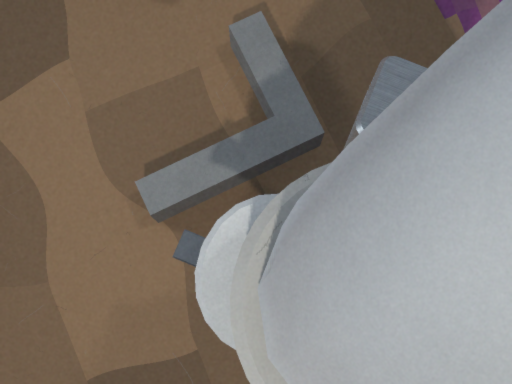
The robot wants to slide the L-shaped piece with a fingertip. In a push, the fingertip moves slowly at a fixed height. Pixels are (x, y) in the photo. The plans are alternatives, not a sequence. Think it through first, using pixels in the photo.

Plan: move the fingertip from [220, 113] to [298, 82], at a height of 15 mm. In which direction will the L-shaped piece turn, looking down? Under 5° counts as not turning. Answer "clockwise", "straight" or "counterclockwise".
Center of mass: [244, 129]
Looking along the push, its line passes 15 mm left of the center of mass.
Pushing on the left turns it clockwise.
Answer: clockwise

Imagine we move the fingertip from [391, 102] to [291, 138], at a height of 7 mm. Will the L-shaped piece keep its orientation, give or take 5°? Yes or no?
Center of mass: [244, 129]
Looking along the push, its line passes 12 mm left of the center of mass.
Pushing on the left turns it clockwise.
Answer: No

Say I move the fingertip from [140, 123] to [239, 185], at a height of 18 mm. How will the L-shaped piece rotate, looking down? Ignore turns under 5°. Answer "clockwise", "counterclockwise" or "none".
Center of mass: [244, 129]
Looking along the push, its line passes 30 mm right of the center of mass.
Pushing on the right turns it counterclockwise.
Answer: counterclockwise
